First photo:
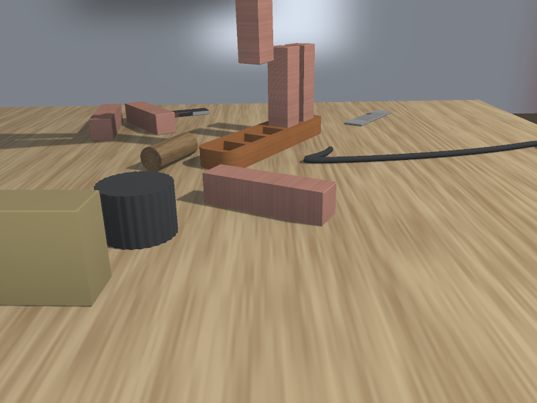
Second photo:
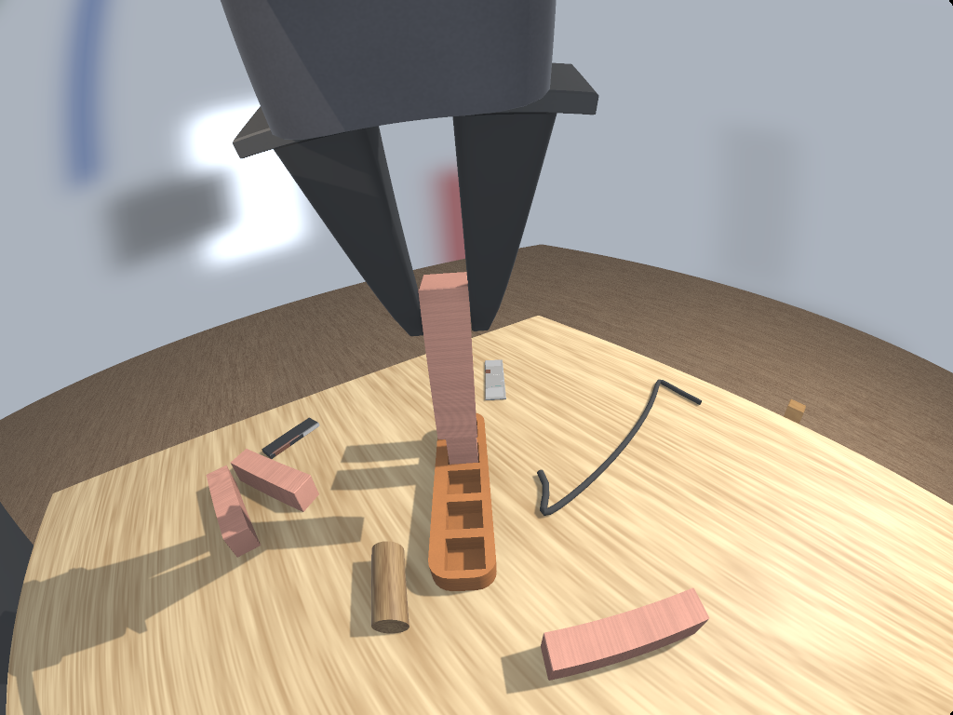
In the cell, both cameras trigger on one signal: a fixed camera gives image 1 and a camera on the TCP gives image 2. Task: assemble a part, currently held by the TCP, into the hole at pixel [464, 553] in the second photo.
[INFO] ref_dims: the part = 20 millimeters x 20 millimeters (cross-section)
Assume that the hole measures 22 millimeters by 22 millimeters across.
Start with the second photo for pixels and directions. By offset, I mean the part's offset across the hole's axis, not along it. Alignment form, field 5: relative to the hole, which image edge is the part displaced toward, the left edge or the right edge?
Right edge

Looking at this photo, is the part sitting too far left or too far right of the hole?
It's sitting too far right.

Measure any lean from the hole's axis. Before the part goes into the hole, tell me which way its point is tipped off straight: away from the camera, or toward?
Away

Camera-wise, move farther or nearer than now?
Nearer

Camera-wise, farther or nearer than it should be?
Farther
